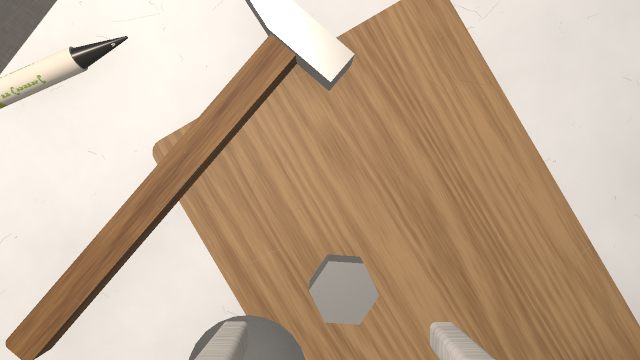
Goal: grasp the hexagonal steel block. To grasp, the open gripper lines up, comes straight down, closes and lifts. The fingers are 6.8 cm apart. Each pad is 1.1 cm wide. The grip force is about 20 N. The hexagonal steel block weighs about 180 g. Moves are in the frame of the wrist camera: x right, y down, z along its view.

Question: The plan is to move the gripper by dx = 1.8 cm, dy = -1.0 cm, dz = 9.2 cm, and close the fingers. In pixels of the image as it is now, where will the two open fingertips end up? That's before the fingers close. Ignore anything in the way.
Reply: (306, 257) and (415, 258)

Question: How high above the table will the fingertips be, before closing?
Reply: 1.0 cm

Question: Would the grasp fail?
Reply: Yes.
